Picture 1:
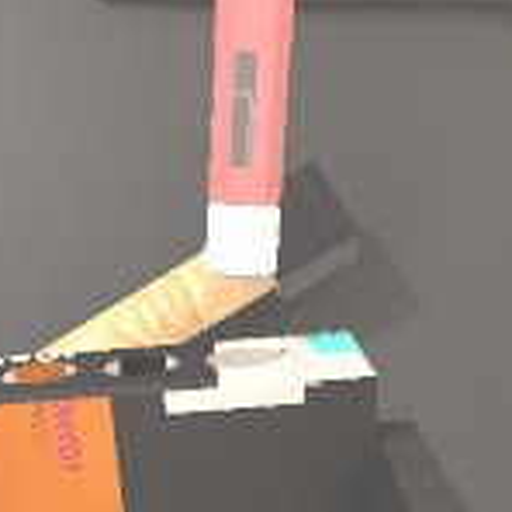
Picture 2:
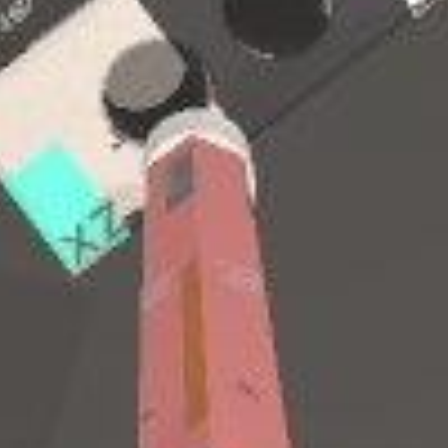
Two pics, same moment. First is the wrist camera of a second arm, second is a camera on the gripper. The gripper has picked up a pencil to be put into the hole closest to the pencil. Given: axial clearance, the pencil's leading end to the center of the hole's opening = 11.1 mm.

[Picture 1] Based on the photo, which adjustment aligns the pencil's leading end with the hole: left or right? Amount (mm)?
0.4 mm left
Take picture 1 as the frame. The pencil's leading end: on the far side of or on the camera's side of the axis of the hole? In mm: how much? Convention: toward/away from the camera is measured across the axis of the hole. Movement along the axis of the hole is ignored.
5.4 mm to the far side
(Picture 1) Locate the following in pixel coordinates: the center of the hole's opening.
(242, 354)
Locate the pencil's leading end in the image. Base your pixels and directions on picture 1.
(240, 274)
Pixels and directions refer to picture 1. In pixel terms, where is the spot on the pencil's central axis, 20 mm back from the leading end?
(248, 136)
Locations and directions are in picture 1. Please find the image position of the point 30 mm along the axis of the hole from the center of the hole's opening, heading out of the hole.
(230, 148)
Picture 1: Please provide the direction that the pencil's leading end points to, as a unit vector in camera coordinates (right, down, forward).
[-0.05, 0.92, 0.38]
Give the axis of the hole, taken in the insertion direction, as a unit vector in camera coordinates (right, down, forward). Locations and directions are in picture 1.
[0.07, 0.92, 0.38]
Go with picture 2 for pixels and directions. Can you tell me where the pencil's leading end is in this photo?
(196, 160)
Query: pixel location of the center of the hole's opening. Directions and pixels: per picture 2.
(158, 96)
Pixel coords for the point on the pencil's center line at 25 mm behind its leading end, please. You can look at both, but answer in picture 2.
(200, 233)
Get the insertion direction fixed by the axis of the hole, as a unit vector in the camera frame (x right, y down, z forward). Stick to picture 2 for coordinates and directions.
[-0.13, -0.05, 0.99]
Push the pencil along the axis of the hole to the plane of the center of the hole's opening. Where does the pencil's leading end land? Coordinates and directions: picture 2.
(184, 140)
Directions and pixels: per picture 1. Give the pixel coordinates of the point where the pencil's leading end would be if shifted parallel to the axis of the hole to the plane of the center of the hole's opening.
(244, 345)
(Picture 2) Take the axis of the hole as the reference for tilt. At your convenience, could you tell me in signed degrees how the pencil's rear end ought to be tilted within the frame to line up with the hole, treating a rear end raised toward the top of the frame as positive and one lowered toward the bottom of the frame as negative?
+4°
